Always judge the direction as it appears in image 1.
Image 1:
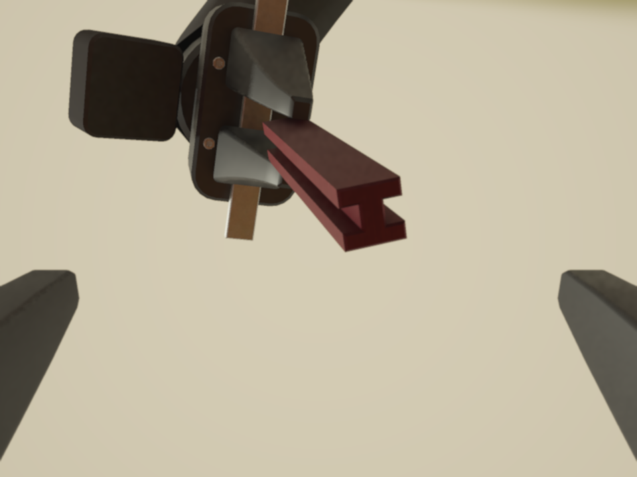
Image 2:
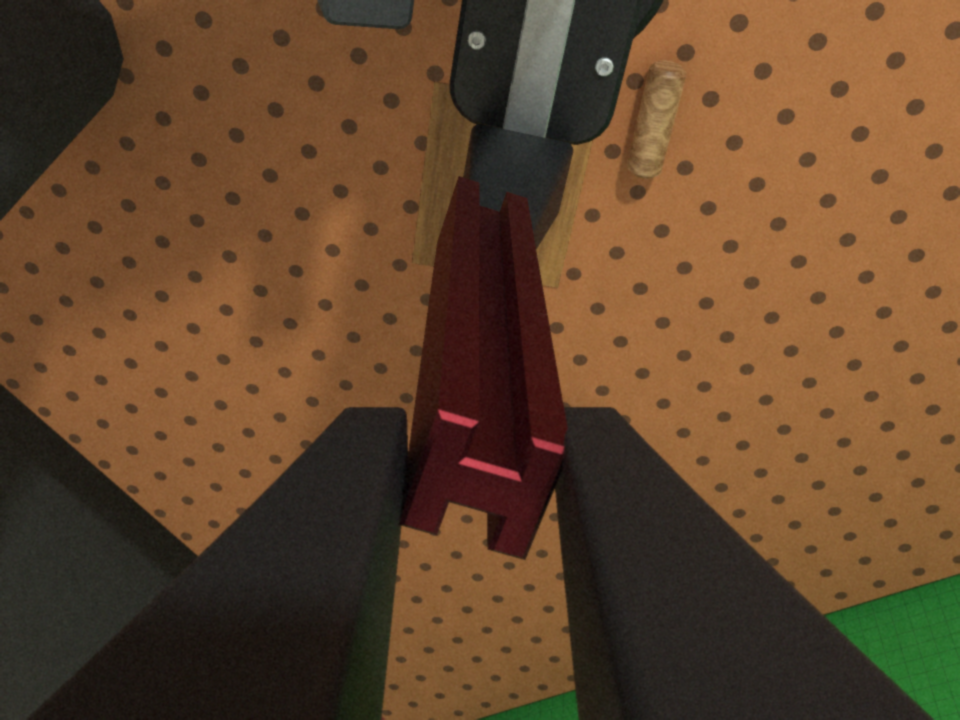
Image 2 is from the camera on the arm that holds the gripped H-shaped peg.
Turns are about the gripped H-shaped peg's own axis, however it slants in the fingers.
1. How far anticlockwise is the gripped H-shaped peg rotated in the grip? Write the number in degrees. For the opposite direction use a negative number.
18
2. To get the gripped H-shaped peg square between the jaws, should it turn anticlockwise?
No
